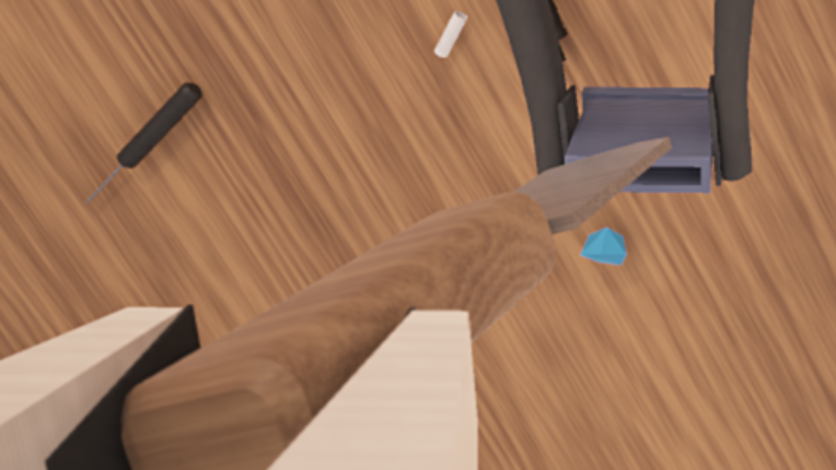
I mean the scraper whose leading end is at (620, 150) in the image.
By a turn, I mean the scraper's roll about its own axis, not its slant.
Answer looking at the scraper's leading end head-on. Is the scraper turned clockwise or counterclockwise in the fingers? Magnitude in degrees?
clockwise, 18°

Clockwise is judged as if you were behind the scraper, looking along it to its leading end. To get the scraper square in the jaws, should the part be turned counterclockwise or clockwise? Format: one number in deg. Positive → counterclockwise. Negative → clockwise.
-18

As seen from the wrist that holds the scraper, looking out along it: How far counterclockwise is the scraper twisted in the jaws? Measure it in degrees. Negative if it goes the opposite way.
18
